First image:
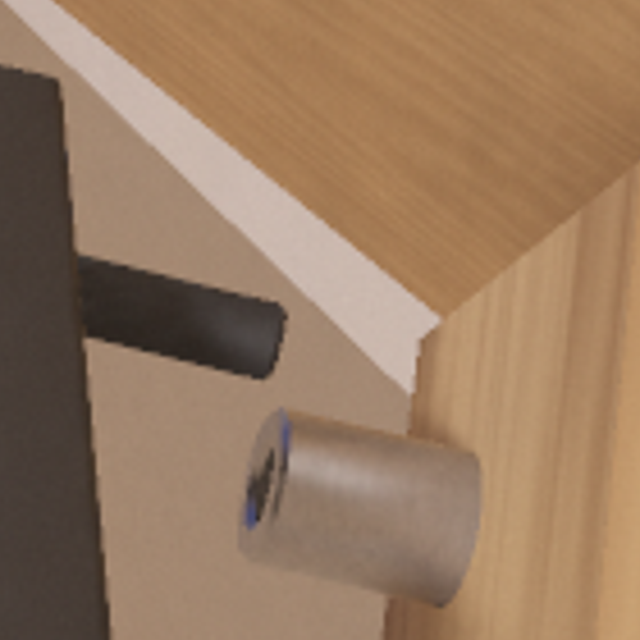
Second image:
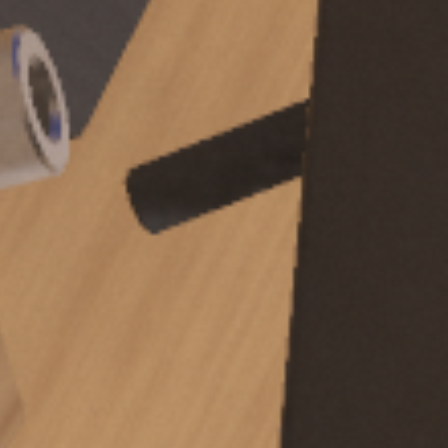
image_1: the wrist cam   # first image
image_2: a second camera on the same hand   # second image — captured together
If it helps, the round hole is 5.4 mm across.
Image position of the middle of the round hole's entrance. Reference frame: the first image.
(259, 484)

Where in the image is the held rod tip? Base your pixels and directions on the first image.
(278, 344)

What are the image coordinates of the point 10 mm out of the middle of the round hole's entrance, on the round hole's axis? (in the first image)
(115, 451)

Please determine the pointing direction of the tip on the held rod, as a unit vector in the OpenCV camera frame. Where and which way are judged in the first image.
[0.97, 0.24, -0.08]

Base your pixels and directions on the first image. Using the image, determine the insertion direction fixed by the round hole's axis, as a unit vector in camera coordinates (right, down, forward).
[0.97, 0.23, 0.05]

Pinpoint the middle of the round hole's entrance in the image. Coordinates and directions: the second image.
(44, 99)

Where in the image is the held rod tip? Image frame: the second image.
(136, 203)

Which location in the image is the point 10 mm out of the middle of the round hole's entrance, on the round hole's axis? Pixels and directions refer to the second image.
(182, 64)

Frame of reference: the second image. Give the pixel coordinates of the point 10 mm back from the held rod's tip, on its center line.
(263, 154)

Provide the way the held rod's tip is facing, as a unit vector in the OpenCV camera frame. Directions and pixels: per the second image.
[-0.93, 0.36, 0.03]

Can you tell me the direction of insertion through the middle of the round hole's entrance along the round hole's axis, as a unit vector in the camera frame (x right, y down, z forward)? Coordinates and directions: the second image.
[-0.97, 0.24, 0.07]

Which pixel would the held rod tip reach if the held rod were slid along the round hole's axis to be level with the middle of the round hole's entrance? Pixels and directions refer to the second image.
(103, 212)

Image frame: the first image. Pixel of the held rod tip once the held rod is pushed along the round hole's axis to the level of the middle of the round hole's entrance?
(316, 352)

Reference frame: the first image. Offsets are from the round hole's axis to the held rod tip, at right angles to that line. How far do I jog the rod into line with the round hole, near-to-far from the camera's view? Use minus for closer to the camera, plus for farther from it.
+7.9 mm

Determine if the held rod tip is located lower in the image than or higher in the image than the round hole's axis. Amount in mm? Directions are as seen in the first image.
Higher, 9.2 mm

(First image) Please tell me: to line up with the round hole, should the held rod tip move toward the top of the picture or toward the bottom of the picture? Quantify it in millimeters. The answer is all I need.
Down, 9.2 mm

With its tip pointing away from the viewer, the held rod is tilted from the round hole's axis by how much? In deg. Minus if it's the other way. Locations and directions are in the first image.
-7

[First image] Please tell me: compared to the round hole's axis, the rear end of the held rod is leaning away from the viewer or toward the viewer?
Away

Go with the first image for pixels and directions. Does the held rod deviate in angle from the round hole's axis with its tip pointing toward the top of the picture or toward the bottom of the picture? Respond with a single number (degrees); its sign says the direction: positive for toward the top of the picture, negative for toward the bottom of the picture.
-1

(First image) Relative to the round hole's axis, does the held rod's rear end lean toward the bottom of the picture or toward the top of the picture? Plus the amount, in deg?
Up, 1 deg
